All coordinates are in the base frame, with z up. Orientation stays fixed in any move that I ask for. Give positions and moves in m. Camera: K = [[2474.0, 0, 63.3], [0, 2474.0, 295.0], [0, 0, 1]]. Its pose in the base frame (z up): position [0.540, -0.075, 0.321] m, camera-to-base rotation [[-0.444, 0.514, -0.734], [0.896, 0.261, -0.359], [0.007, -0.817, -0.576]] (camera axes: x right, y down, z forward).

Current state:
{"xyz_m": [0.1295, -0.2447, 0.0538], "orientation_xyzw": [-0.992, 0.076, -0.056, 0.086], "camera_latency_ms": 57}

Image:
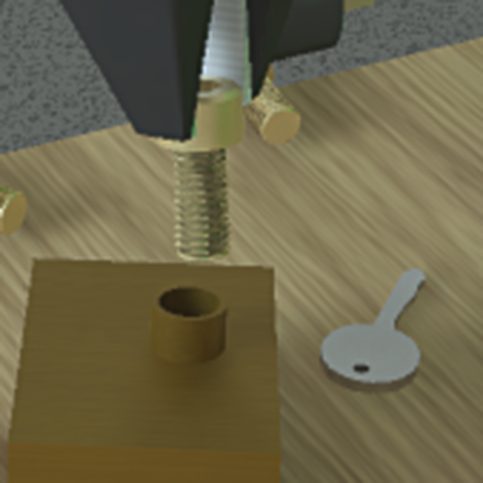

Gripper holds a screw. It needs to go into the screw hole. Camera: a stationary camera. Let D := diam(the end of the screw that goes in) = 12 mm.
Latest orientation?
[-0.992, 0.076, -0.056, 0.086]
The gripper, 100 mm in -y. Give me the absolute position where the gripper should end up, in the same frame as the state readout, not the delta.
[0.1295, -0.3447, 0.0538]
